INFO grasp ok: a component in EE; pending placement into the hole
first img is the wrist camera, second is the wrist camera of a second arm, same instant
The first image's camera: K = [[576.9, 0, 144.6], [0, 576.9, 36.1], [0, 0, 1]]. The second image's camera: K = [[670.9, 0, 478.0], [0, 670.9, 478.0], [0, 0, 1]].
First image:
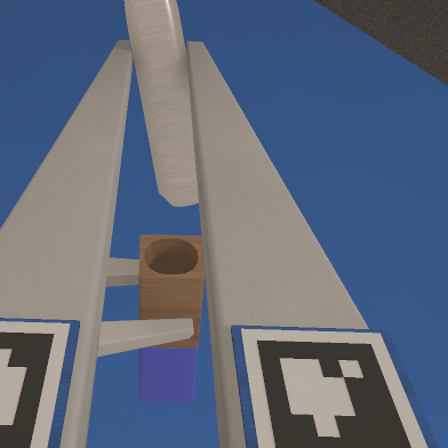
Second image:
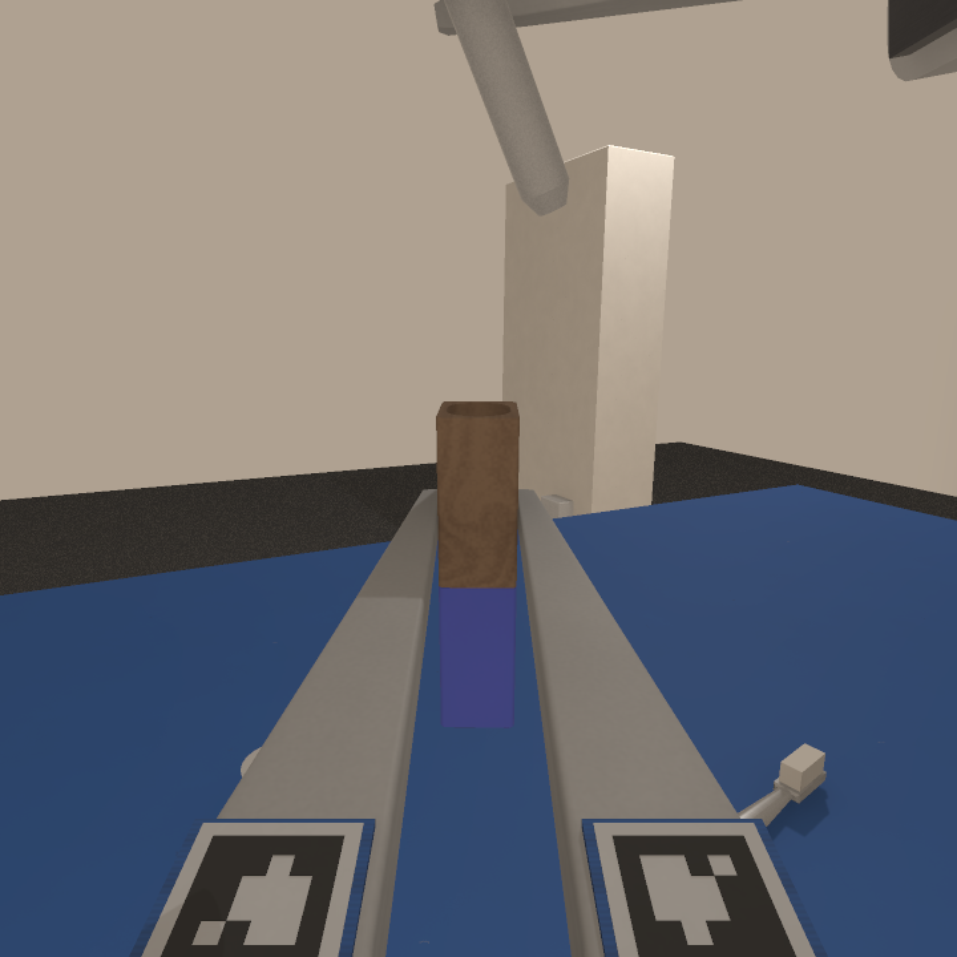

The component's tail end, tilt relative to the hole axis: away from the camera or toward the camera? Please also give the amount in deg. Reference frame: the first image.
away, 24°
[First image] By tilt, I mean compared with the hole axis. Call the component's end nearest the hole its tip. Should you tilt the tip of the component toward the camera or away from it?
away
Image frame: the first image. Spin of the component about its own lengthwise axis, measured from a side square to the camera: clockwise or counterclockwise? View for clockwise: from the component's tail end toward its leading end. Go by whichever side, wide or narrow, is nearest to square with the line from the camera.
clockwise
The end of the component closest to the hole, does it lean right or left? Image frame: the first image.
It leans right.
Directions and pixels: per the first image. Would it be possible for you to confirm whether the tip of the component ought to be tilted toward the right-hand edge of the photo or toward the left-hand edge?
It ought to be tilted toward the left-hand edge.
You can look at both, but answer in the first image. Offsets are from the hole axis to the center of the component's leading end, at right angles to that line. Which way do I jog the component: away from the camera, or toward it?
away
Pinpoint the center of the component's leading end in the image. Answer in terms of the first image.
(186, 201)
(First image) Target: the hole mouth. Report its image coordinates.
(171, 255)
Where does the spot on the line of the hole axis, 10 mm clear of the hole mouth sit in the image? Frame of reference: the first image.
(172, 234)
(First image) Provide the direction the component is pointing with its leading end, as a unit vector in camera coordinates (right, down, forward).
[0.18, 0.98, 0.10]
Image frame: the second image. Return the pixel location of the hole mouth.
(478, 409)
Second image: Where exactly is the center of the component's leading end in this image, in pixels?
(552, 209)
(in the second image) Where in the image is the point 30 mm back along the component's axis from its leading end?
(490, 43)
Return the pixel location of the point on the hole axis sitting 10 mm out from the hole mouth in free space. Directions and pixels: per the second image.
(478, 360)
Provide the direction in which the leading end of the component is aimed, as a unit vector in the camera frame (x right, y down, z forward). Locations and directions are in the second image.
[0.41, 0.81, 0.42]
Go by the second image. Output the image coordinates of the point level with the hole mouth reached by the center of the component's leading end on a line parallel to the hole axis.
(546, 407)
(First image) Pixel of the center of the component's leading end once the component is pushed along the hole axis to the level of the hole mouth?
(180, 296)
